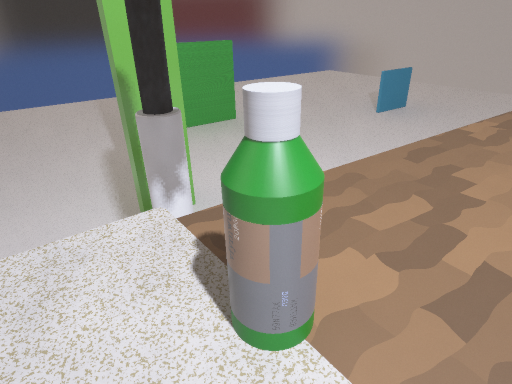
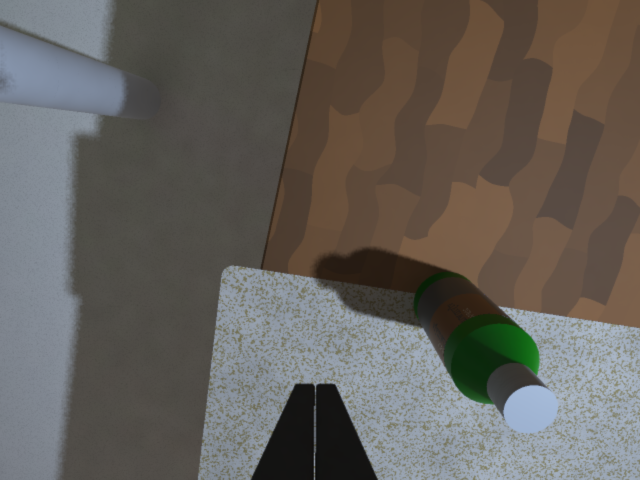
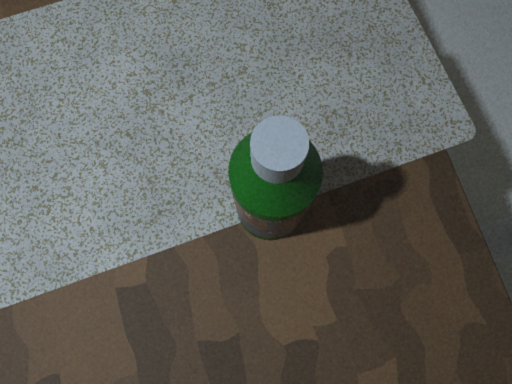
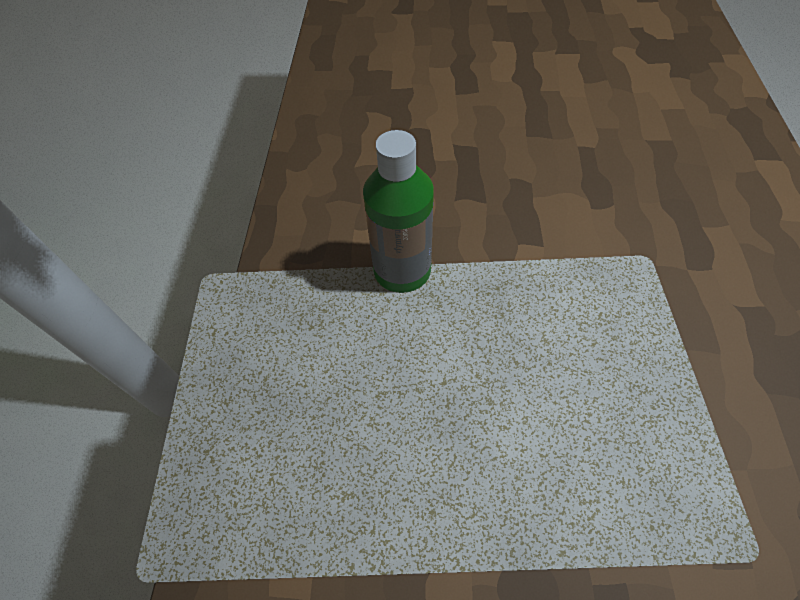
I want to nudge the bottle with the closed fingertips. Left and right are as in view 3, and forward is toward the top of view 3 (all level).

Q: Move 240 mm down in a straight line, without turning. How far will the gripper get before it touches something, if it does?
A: All the way
